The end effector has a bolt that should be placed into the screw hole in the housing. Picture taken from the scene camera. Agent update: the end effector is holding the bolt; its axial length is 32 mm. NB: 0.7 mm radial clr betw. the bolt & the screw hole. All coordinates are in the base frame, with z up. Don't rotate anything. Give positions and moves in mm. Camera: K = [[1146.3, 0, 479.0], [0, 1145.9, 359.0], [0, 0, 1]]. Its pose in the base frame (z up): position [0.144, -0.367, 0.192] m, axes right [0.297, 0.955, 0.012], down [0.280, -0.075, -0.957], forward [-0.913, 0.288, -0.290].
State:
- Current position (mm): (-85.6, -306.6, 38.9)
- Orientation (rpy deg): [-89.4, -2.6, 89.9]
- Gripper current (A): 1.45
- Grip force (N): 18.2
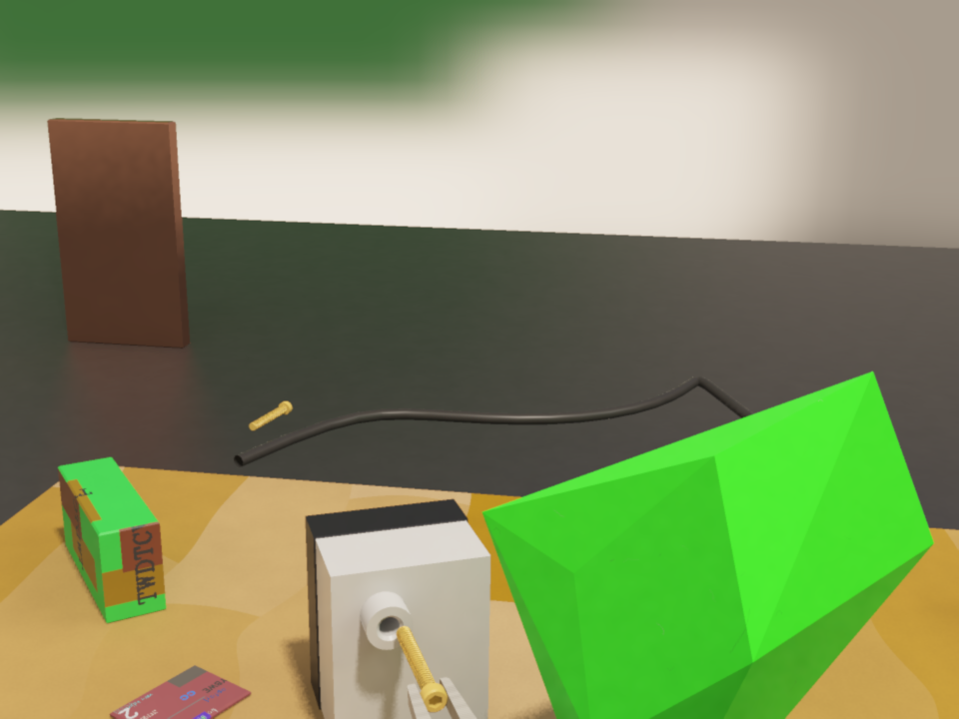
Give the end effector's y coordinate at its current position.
-306.6
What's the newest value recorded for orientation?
[-89.4, -2.6, 89.9]
